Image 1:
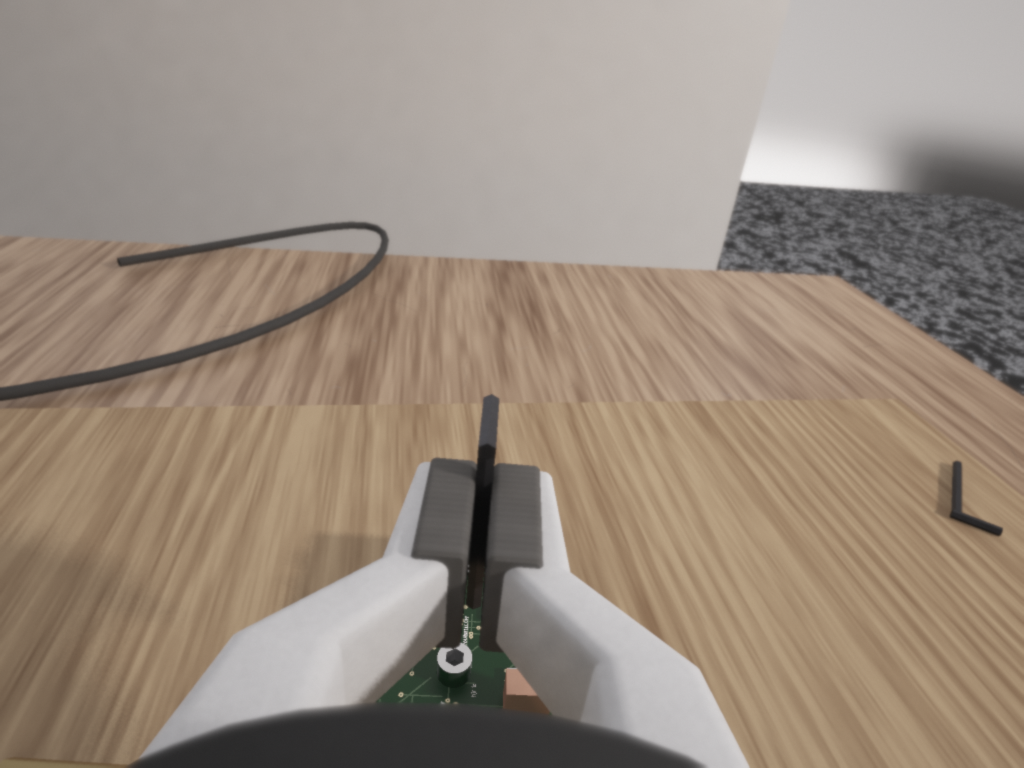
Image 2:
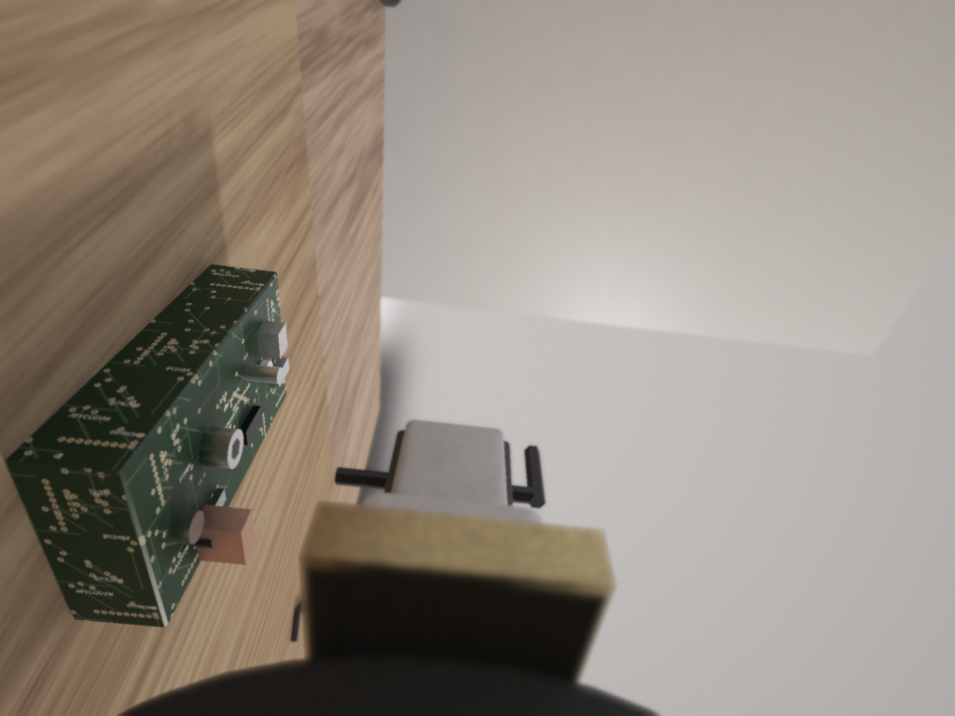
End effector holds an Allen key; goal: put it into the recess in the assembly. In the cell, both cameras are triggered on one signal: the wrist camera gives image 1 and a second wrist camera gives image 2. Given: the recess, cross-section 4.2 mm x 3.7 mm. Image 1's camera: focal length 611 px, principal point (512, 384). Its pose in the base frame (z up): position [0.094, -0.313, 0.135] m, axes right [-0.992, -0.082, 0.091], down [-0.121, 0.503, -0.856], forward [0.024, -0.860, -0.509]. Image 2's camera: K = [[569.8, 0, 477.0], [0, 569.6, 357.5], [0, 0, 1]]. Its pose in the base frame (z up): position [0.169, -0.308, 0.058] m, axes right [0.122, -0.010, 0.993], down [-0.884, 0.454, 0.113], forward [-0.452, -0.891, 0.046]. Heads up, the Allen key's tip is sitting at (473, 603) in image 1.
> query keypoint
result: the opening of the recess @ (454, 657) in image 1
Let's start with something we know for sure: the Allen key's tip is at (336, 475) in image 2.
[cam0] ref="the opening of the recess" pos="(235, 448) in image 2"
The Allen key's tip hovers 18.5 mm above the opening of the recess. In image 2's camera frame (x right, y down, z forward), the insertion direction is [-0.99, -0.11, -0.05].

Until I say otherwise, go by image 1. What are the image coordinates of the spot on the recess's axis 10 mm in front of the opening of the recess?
(457, 625)
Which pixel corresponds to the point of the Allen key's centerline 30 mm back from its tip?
(484, 481)
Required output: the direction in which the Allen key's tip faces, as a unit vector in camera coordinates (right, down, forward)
[-0.09, 0.86, 0.51]
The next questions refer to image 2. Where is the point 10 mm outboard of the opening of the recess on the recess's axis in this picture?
(291, 454)
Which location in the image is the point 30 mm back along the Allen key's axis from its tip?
(497, 492)
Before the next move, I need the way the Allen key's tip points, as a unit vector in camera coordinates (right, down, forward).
[-0.99, -0.11, -0.05]
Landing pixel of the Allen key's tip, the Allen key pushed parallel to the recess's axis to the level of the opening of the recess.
(234, 465)
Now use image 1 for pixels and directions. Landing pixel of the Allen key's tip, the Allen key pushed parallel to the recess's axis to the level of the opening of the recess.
(468, 663)
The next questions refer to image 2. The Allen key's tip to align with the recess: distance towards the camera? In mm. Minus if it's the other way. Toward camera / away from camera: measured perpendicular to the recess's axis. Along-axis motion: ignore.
1.1
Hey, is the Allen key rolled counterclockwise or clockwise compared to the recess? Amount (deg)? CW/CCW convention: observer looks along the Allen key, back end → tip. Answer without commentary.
clockwise, 1.7°
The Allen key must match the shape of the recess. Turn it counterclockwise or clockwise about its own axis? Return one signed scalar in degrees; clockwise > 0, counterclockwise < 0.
-1.7
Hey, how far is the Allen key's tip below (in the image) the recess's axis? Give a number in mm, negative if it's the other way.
2.9
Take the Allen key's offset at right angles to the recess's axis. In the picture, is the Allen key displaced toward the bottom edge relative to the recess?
Yes
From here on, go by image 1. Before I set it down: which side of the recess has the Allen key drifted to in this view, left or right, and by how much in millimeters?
Right, 2.9 millimeters
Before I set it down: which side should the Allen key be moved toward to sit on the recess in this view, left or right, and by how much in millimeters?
Left, 2.9 millimeters
